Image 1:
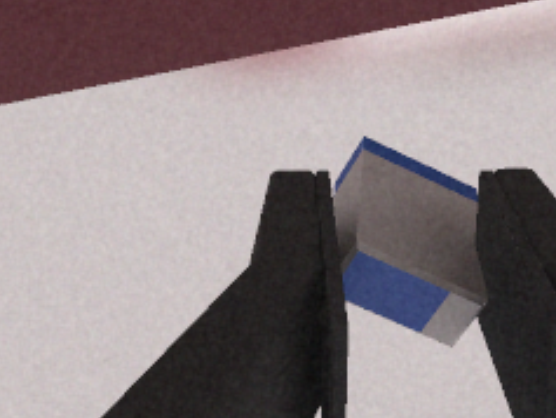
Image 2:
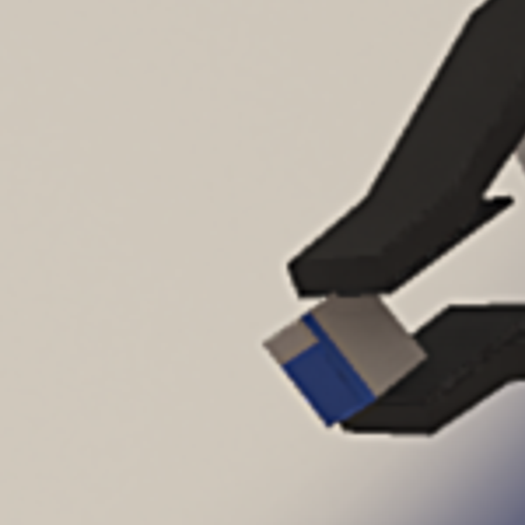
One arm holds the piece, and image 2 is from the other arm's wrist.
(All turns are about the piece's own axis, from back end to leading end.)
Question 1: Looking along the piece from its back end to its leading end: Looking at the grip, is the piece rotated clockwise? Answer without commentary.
Yes
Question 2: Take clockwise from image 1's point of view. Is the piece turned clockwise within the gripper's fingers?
Yes
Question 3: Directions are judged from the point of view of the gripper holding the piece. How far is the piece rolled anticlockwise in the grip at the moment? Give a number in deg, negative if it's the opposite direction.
-25
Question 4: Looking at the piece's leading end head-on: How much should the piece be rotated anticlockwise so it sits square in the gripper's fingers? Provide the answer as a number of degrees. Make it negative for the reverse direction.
-25
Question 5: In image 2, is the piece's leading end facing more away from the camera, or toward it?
Toward
